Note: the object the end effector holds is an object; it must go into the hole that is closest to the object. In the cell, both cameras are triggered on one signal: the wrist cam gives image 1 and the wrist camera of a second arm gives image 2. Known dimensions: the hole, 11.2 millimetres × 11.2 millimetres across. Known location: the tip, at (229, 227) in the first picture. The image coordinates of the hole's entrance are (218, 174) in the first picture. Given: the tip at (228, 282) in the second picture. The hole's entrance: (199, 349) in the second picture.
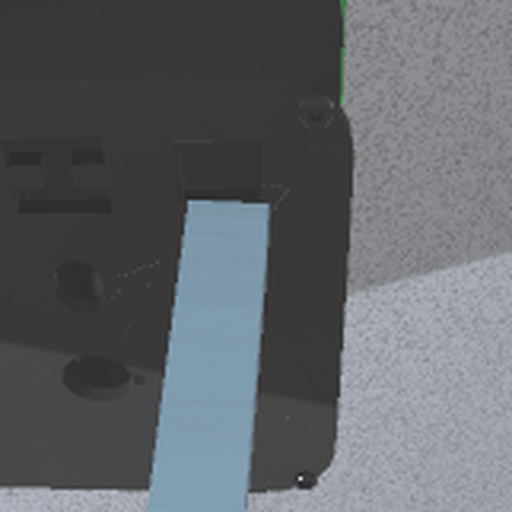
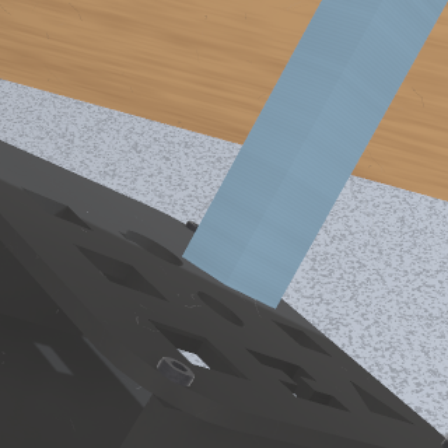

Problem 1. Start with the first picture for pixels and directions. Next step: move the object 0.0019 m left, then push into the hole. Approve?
Not yet. Swing the object's rear end 2° right and 6° toward the camera, pivoting on its tip. Then make that move, and push it straight in.
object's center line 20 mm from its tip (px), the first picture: (216, 350)
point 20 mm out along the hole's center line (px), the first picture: (212, 276)
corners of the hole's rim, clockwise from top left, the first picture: (176, 145), (256, 144), (258, 203), (181, 203)
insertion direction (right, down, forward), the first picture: [0.05, -0.76, 0.64]
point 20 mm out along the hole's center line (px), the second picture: (270, 232)
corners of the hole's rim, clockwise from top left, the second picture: (151, 321), (205, 338), (245, 378), (192, 362)
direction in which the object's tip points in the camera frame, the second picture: [-0.49, 0.87, 0.10]
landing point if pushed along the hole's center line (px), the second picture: (189, 347)
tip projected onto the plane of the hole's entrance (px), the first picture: (231, 174)
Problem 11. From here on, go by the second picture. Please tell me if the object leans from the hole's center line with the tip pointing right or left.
right
